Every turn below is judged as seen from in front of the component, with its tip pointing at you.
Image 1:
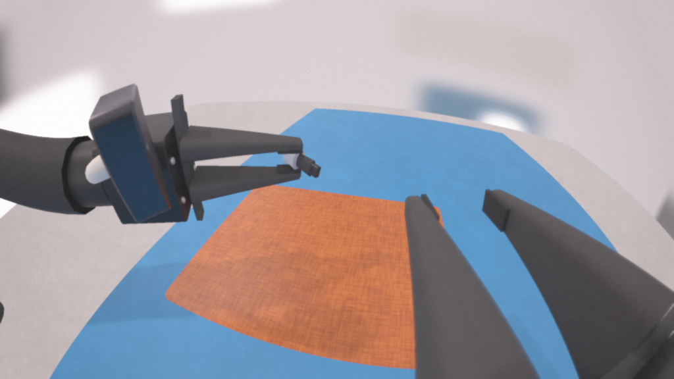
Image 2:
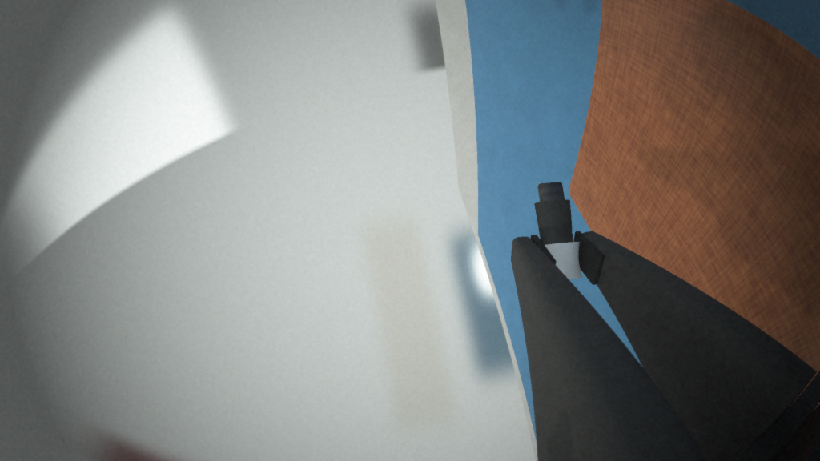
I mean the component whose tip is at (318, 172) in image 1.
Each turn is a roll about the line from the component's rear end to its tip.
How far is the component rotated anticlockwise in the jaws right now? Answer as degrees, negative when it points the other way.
-11

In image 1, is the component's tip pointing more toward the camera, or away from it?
toward

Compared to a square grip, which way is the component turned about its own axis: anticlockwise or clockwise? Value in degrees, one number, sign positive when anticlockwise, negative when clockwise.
-11
